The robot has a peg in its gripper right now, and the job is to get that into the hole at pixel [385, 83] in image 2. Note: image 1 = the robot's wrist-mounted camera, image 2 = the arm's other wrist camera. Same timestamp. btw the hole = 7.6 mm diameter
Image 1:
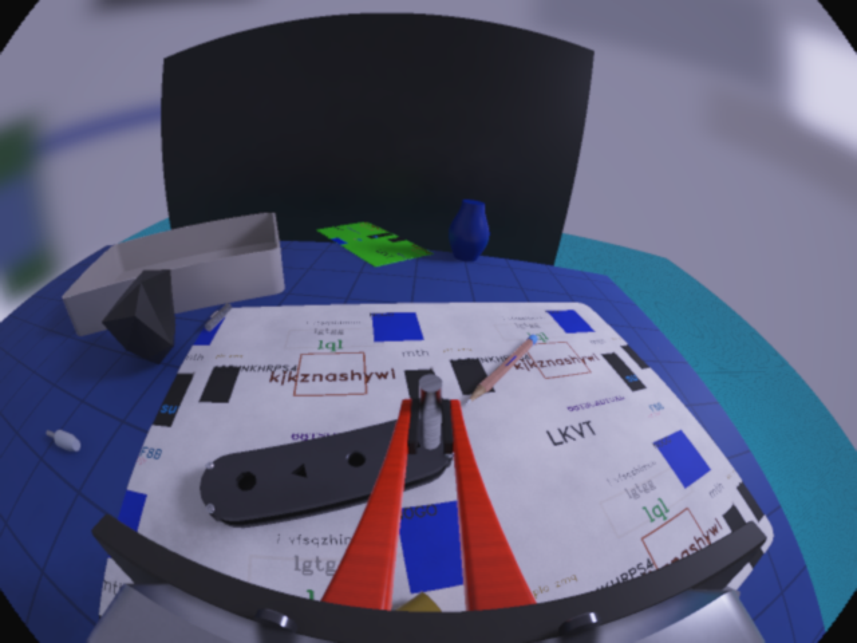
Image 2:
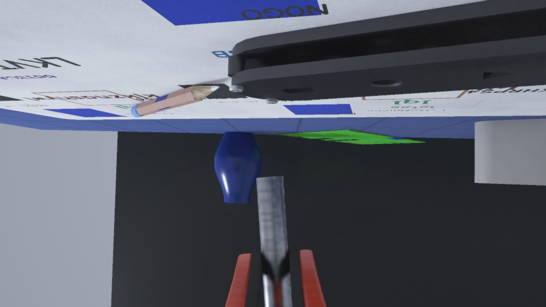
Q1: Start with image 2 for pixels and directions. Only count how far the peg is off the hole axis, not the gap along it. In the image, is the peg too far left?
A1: Yes
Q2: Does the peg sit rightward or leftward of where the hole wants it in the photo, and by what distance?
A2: Leftward, 29.0 mm
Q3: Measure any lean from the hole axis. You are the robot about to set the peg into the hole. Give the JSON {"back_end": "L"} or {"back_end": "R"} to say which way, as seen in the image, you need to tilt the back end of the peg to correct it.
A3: {"back_end": "L"}
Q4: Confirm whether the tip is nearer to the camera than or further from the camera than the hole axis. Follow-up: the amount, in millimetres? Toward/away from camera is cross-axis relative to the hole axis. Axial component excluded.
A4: nearer, 7.7 mm
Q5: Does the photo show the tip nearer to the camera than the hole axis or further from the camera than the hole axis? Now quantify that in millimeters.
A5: nearer, 7.7 mm
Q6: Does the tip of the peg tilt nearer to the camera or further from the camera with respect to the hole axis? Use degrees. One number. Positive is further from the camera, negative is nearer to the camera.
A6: 3
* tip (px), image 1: [430, 441]
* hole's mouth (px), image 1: [356, 458]
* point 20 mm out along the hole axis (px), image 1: [352, 431]
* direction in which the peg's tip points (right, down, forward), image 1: [0.00, 0.80, 0.59]
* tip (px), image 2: [269, 177]
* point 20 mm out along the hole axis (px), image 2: [384, 159]
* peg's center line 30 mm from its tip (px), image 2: [278, 300]
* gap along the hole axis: 25.2 mm
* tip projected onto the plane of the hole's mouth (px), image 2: [272, 77]
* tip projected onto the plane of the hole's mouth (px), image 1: [424, 474]
